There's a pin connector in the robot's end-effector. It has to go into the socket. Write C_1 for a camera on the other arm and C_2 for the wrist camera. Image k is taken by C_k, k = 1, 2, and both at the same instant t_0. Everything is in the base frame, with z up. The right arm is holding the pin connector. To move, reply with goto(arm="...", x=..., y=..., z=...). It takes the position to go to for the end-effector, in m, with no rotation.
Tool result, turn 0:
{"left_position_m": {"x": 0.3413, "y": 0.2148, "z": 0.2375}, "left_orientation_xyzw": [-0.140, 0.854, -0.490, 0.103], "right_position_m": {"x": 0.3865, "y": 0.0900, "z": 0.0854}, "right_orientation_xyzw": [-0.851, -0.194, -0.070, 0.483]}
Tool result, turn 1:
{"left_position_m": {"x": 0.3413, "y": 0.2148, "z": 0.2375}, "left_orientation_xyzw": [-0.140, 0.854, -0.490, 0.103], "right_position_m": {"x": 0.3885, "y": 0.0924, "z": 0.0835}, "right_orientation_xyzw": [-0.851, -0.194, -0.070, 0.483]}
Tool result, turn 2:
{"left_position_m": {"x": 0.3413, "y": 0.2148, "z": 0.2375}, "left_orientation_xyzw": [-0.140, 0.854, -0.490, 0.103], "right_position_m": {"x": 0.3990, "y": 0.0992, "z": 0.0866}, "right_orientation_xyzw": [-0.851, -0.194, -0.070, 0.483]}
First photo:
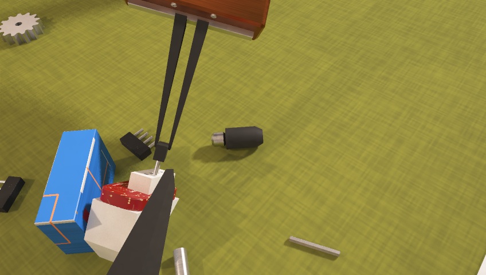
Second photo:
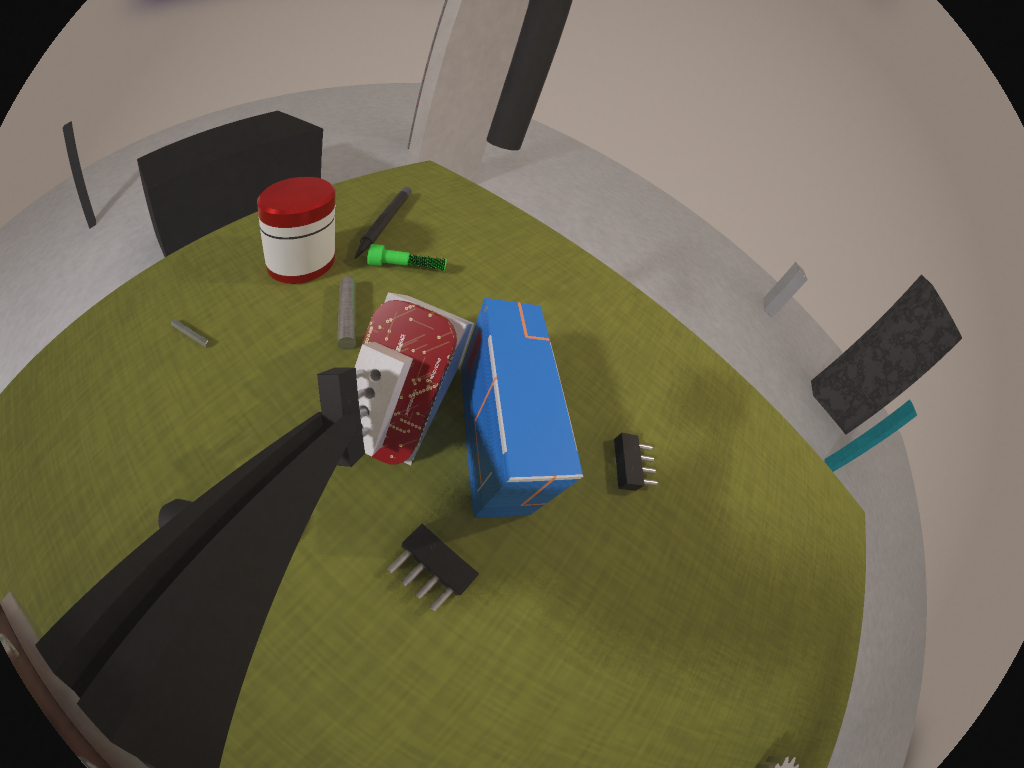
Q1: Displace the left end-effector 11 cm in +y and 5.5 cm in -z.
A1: goto(arm="left", x=0.3413, y=0.3248, z=0.1825)
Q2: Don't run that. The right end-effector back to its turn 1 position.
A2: goto(arm="right", x=0.3885, y=0.0924, z=0.0835)
